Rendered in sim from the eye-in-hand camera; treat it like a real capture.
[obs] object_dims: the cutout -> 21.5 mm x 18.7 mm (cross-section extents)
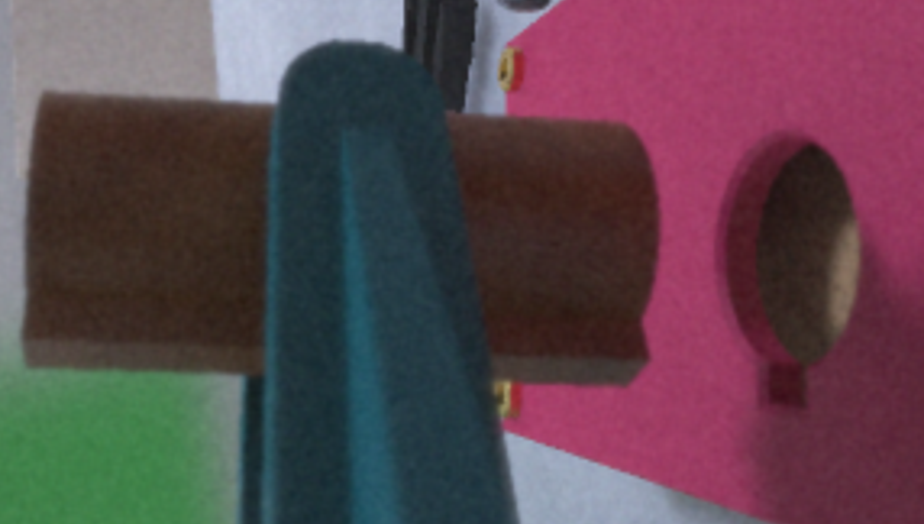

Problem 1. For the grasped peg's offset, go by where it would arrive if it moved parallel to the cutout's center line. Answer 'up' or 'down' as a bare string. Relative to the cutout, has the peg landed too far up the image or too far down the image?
up
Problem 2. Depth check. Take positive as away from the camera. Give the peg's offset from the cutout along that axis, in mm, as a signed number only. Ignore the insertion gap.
-0.8
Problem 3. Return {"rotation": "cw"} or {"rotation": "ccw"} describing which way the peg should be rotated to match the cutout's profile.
{"rotation": "cw"}
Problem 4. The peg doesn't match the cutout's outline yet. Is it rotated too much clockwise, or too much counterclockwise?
It's rotated too much counterclockwise.
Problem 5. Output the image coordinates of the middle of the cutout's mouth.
[778, 252]
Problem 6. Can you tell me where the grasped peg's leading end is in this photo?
[607, 235]
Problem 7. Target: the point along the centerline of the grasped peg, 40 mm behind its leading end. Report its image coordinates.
[95, 212]
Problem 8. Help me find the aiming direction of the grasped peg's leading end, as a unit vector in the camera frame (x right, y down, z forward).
[1.00, 0.05, 0.08]
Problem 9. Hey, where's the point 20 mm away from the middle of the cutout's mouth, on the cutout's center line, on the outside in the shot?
[535, 242]
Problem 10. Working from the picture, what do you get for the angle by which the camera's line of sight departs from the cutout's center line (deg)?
59.0°
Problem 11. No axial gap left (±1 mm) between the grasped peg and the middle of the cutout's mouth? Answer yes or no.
no
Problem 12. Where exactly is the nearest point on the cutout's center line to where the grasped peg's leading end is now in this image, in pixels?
[603, 245]
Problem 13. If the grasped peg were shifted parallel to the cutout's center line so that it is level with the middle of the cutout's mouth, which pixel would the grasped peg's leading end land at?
[784, 242]
